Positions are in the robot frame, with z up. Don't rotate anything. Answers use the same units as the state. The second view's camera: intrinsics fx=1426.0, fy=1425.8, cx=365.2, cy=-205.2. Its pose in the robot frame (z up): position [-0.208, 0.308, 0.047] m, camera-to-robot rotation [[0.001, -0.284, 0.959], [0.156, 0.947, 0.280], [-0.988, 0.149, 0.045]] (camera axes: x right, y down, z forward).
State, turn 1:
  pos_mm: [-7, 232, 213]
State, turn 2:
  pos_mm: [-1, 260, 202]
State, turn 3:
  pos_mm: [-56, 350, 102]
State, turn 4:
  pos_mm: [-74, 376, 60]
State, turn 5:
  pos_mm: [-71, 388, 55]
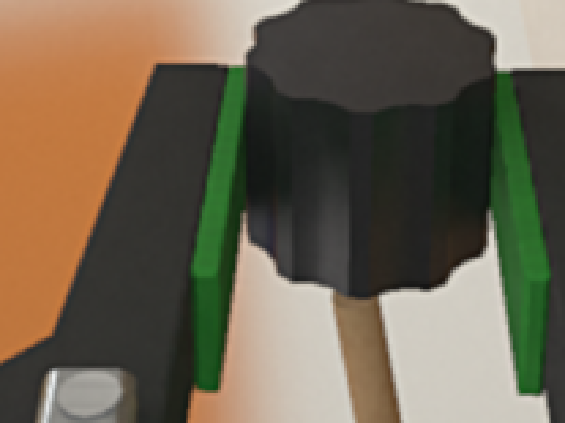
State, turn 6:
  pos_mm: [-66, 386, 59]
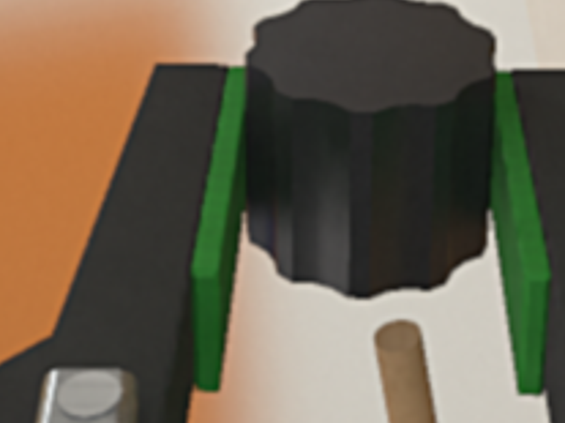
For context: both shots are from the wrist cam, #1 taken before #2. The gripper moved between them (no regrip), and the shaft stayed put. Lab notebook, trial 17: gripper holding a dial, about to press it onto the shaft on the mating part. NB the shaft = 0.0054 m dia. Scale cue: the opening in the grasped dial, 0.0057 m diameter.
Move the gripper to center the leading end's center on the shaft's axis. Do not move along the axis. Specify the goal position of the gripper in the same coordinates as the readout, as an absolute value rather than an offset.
[-69, 386, 58]
